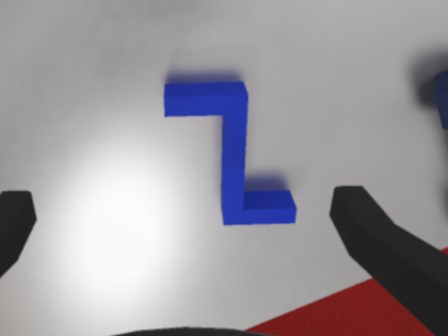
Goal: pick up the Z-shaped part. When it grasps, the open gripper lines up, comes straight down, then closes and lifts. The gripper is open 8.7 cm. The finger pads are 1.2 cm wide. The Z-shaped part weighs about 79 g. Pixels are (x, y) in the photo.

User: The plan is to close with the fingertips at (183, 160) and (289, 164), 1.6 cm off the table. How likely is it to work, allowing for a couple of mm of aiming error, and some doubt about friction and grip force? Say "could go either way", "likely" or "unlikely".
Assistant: likely
